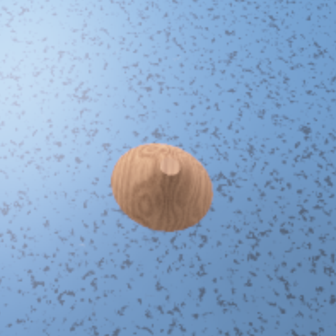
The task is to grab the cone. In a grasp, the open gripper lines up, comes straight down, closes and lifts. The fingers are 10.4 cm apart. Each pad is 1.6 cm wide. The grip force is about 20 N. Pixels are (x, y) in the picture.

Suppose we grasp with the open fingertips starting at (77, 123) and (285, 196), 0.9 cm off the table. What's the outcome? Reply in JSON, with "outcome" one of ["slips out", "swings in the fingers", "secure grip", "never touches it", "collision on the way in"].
{"outcome": "slips out"}
